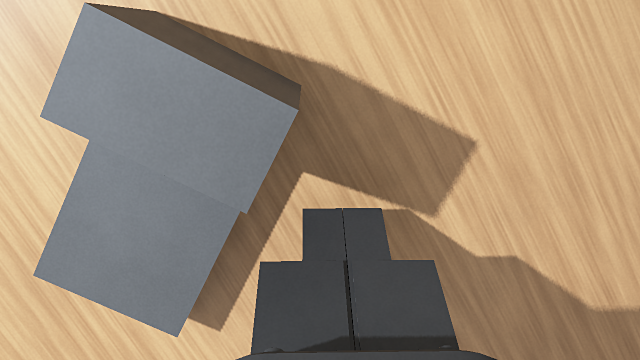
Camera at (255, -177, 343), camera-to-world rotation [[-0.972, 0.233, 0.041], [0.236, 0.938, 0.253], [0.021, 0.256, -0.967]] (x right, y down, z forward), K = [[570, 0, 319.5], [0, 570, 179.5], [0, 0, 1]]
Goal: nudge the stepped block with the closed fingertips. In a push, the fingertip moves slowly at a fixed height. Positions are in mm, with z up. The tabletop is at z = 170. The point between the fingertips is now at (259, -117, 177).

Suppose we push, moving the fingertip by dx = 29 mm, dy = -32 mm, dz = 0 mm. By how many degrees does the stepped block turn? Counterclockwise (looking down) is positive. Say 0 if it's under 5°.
0
